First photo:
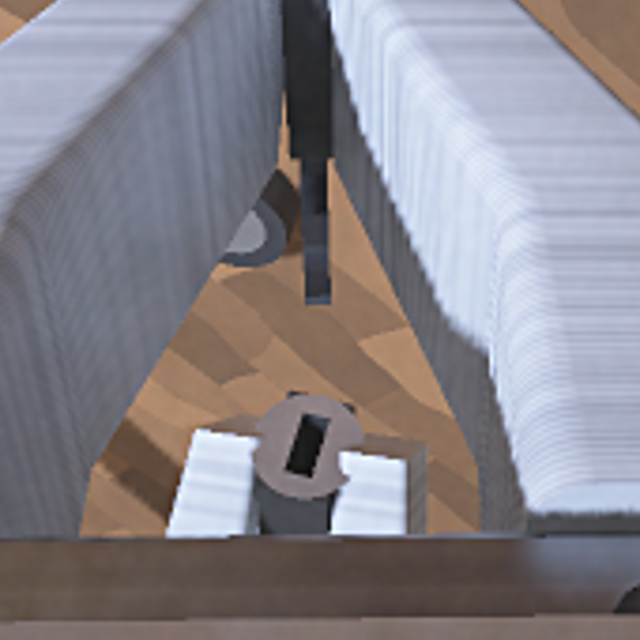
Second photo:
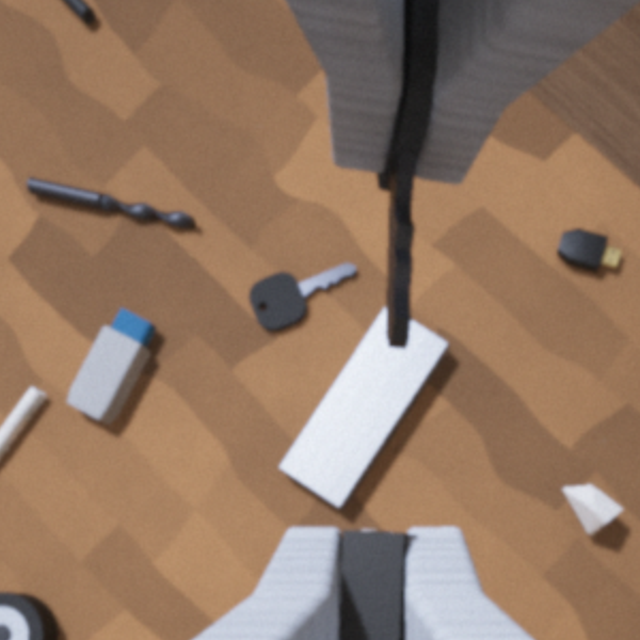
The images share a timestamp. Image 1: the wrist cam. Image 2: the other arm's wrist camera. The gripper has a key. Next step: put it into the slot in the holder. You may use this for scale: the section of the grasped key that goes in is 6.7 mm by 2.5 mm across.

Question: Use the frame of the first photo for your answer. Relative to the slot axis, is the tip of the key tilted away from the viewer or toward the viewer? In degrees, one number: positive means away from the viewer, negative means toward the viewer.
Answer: -2
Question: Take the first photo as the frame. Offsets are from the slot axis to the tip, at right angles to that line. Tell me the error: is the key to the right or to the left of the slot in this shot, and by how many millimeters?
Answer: To the right, 1.4 millimeters
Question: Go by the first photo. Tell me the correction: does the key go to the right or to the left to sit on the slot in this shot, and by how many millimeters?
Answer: To the left, 1.4 millimeters
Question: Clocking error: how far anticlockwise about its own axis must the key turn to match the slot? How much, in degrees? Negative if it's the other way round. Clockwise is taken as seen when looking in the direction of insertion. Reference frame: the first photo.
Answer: -18
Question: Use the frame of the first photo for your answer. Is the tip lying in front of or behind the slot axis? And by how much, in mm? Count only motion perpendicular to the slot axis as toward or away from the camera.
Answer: in front, 0.4 mm
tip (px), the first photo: (318, 296)
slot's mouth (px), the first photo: (307, 444)
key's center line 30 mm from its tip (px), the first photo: (309, 68)
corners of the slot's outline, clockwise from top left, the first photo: (303, 412), (330, 418), (311, 478), (283, 471)
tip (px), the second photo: (398, 345)
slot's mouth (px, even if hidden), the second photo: (379, 537)
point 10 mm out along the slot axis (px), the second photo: (382, 466)
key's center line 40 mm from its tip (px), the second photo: (405, 75)
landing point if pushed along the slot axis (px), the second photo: (389, 537)
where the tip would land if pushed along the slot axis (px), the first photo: (320, 447)
